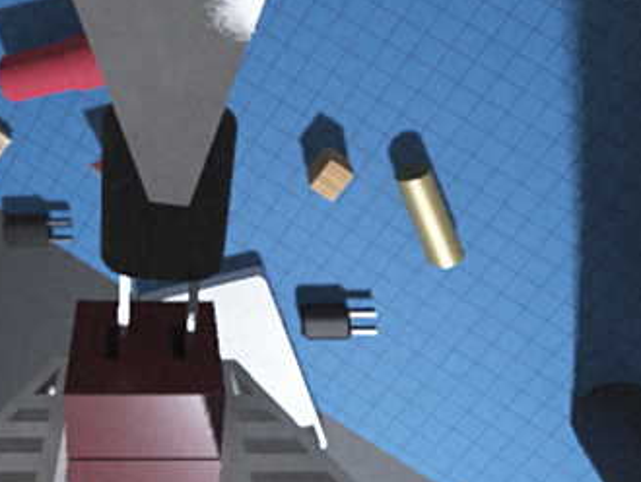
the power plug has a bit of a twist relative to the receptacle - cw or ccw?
cw

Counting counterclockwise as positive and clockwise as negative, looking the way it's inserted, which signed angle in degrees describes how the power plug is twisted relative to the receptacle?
-3°

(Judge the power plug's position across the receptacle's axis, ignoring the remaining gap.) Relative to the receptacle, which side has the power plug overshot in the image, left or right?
Right

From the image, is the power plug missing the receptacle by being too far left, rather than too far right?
No

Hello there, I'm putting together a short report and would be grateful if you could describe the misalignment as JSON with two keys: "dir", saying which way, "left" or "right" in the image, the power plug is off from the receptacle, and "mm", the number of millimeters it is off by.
{"dir": "right", "mm": 2}

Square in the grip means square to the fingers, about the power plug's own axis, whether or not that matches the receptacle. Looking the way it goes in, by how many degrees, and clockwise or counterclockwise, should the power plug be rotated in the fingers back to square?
It should be rotated 5° clockwise back to square.

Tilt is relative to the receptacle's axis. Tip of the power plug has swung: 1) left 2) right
1

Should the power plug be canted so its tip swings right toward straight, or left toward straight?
Right

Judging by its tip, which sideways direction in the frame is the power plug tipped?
Left
